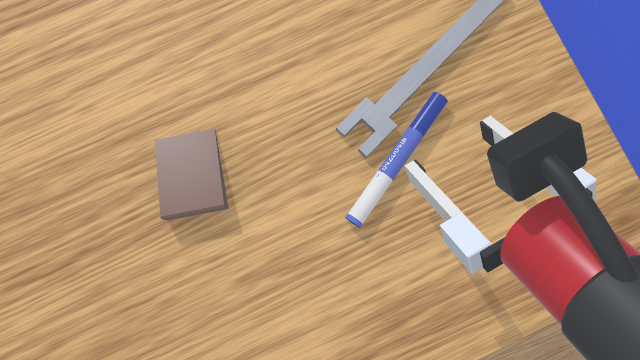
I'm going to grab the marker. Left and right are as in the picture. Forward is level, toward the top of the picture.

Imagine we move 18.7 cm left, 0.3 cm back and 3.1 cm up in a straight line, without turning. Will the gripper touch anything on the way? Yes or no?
No
